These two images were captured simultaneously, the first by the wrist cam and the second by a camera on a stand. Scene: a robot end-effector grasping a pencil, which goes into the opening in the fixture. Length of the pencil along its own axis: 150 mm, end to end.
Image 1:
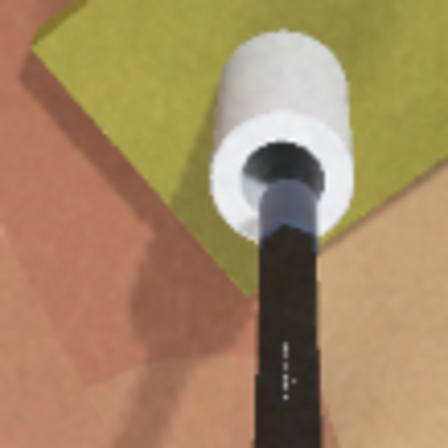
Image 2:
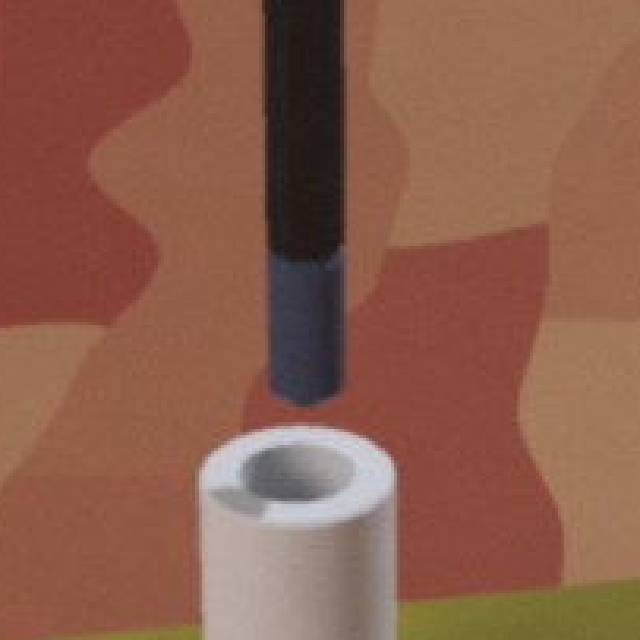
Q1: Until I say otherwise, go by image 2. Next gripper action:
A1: It's lined up and straight, so push it straight in.
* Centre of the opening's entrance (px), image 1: [282, 181]
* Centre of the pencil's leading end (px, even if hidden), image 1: [288, 202]
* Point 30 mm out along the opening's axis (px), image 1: [281, 280]
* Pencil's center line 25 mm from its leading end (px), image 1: [288, 287]
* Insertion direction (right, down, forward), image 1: [0.00, -0.52, 0.85]
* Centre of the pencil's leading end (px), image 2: [307, 392]
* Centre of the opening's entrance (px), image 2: [297, 472]
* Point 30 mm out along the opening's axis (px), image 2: [293, 180]
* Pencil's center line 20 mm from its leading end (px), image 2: [305, 195]
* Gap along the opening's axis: 8.4 mm
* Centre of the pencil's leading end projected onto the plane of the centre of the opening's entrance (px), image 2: [307, 472]
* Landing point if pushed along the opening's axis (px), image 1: [288, 177]
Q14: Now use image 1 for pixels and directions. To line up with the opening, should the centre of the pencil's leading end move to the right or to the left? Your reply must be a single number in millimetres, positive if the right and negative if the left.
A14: -0.8
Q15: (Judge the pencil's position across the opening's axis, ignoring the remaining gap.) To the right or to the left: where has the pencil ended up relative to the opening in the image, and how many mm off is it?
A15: To the right, 0.8 mm
